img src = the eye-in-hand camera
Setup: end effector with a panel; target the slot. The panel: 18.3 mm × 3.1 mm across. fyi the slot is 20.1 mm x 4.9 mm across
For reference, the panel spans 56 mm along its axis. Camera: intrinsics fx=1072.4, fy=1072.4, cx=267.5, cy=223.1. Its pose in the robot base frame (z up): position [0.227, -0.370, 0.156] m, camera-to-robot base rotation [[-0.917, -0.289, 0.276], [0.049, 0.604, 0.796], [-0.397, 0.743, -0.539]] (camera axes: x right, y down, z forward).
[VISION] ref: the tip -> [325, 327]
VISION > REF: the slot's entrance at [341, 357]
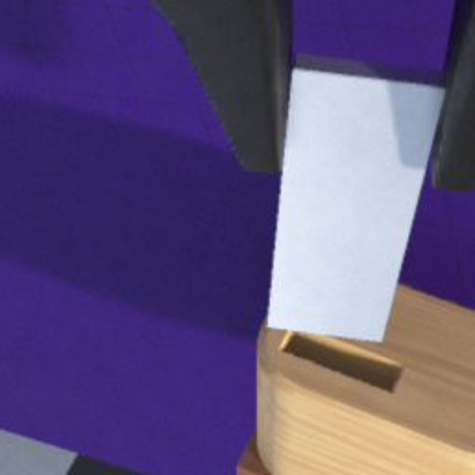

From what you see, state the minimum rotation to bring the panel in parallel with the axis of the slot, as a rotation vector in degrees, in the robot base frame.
[-4, 0, 1]
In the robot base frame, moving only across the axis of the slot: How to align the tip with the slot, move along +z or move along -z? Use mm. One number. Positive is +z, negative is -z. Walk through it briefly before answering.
Move right ≈ 3.3 mm, along [-0.96, 0.06, -0.26]
Move farther from the camera ≈ 3.5 mm, along [0.26, -0.02, -0.96]
z: 3.3 × -0.26 + 3.5 × -0.96 = -4.2 mm
Final answer: -4.2
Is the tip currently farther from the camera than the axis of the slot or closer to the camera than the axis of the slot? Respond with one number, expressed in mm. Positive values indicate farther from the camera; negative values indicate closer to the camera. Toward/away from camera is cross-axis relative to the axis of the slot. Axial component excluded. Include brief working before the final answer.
Tip at [325, 327], slot at [341, 357]
Gap along the axis ≈ 15.6 mm
Pushed straight in, it lands at [320, 372]
Its miss has a component of 18.0 px closer to the camera
Scale that way ≈ 5.12 px/mm
Offset = 18.0 / 5.12 = 3.5 mm
Final answer: -3.5
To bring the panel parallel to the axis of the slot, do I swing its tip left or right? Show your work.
Tip at [325, 327]
50 mm back along its center line: [363, 104]
If it were straight, that would be at [346, 120]
The difference has a component of 15.0 px right
At about 8.14 px/mm, that's 15.0 / 8.14 = 1.8 mm
Its tail end leans asin(1.8 / 50) = 2° that way, so its tip points left
Final answer: Right
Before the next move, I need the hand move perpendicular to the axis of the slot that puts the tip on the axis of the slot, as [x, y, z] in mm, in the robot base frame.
[-2.3, 0.1, -4.3]
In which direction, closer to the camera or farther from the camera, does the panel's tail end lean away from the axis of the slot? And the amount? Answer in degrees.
4 deg farther
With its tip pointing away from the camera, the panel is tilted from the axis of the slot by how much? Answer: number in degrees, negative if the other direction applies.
-4
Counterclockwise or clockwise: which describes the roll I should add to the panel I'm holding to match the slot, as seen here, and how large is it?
Clockwise, 16°.
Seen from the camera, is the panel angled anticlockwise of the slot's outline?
Yes
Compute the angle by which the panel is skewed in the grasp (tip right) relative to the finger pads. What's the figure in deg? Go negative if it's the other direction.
-3
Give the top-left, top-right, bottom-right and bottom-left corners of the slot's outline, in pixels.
[293, 326], [401, 366], [391, 390], [282, 348]
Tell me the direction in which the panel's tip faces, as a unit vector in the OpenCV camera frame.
[-0.05, 0.63, 0.78]
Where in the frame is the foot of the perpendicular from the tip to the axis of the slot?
[348, 311]
